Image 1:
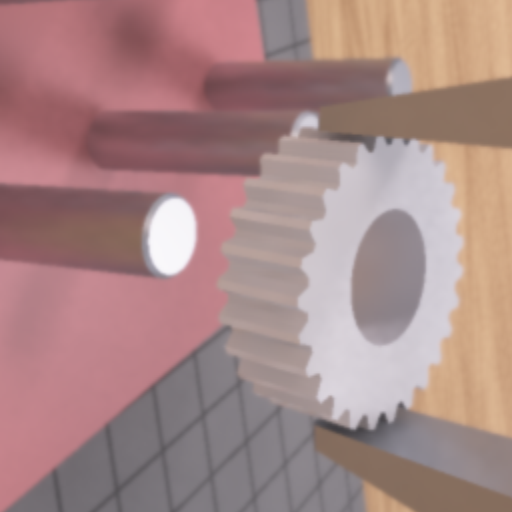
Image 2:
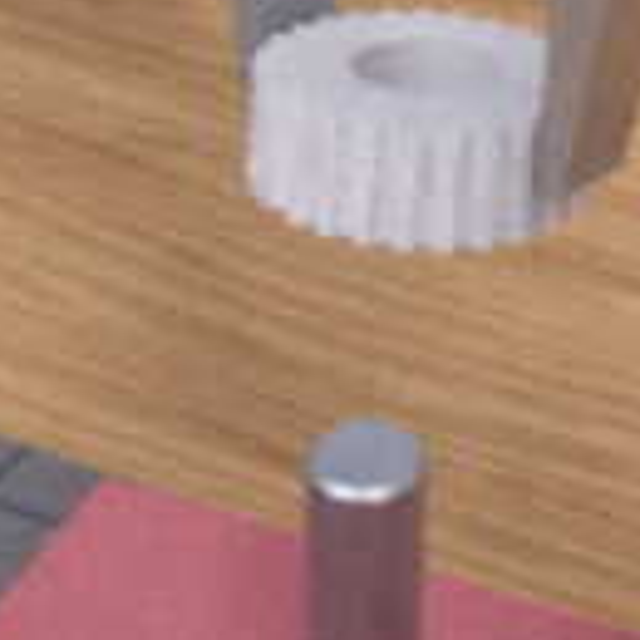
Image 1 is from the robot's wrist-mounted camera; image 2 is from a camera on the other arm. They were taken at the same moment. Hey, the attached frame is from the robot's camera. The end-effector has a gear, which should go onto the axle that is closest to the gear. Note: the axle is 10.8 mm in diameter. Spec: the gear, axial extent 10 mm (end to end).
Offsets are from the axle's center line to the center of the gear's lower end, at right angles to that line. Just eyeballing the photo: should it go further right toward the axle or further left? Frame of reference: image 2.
It should go further left.

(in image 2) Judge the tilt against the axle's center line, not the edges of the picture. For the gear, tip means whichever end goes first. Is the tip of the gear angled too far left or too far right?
Too far left

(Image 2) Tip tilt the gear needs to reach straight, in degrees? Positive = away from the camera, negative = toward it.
+8°

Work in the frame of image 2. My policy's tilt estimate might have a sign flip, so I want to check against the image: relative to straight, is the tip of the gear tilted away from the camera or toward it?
The tip is tilted toward the camera.

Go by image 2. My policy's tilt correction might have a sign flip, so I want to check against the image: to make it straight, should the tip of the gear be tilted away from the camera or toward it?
The tip should be tilted away from the camera.

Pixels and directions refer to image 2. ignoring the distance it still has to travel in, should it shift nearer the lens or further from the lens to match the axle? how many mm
nearer the lens, 5.3 mm
